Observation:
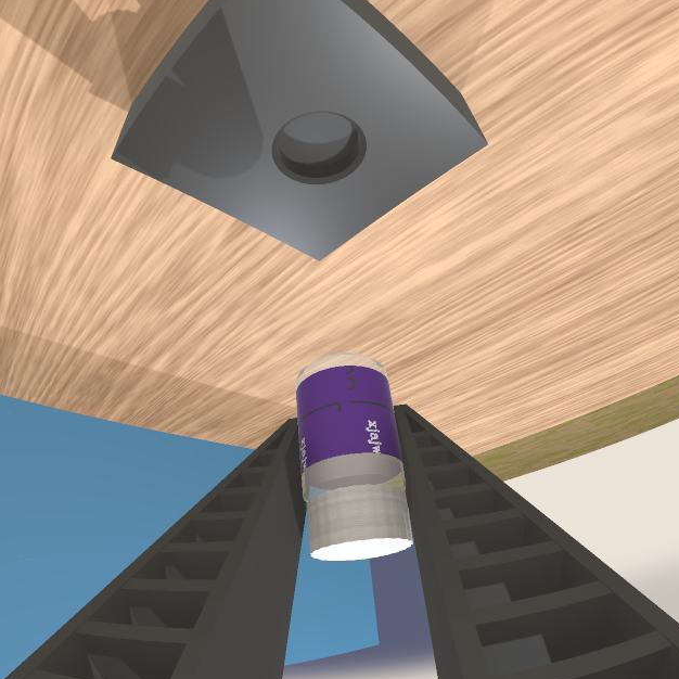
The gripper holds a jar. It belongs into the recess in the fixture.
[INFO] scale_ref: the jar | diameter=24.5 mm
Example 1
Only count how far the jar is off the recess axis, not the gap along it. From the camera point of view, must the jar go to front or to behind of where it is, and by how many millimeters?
To front, 17.4 mm

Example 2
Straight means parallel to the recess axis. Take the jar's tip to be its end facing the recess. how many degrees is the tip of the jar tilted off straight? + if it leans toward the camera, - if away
-7.3°

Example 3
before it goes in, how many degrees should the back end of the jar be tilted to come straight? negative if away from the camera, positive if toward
-7.3°

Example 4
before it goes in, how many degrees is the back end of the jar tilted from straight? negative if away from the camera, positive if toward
+7.3°
